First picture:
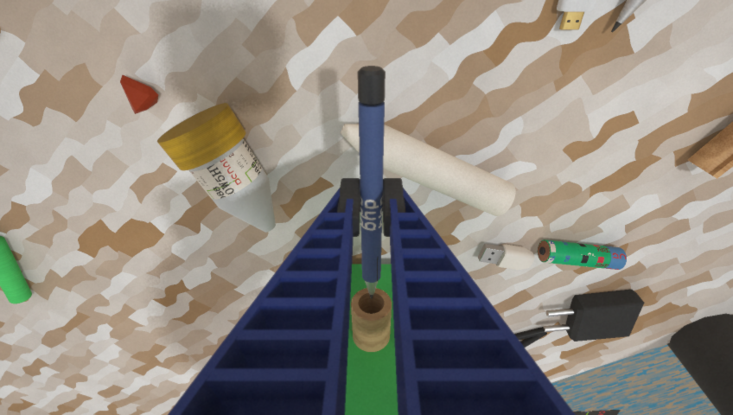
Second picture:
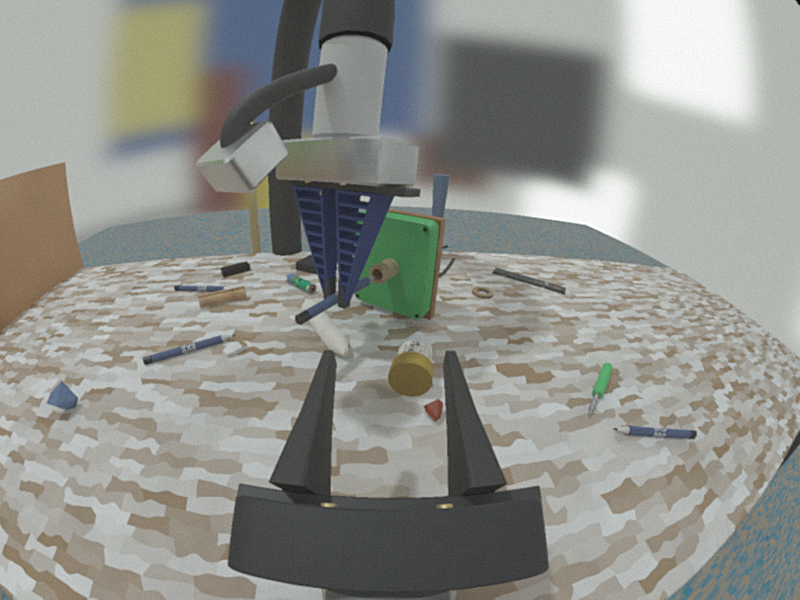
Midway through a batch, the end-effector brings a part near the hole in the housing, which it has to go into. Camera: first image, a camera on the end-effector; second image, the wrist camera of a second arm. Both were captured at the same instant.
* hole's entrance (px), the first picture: [371, 302]
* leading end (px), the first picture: [371, 298]
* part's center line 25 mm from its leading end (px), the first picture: [371, 260]
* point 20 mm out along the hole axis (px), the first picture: [371, 273]
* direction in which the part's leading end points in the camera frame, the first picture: [0.00, 0.82, 0.57]
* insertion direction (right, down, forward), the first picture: [0.00, 0.82, 0.58]
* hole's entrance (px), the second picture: [377, 274]
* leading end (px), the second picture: [375, 276]
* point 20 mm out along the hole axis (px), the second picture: [365, 281]
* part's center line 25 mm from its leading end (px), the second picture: [360, 284]
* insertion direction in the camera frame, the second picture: [0.51, -0.39, 0.77]
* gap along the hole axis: 0.25 cm
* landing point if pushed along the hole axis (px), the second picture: [377, 275]
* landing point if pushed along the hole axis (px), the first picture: [371, 301]
